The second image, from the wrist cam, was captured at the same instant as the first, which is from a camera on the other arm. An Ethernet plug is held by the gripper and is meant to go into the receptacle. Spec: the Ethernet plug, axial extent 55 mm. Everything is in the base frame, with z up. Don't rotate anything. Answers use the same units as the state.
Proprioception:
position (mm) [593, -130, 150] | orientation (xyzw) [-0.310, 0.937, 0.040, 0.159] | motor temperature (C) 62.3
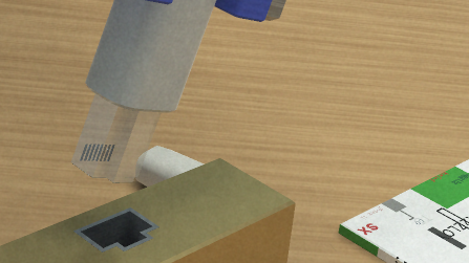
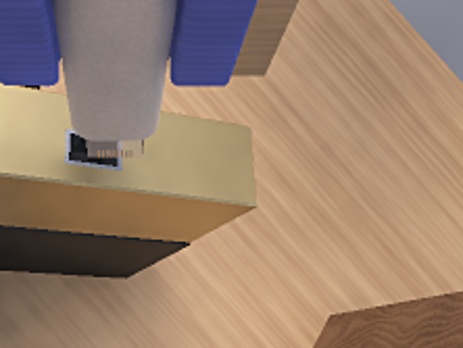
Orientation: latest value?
[-0.310, 0.937, 0.040, 0.159]

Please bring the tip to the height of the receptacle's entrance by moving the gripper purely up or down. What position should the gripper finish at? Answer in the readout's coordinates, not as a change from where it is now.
[593, -130, 138]

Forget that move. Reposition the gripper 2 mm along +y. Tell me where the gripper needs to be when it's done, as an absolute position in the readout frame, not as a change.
[593, -128, 150]
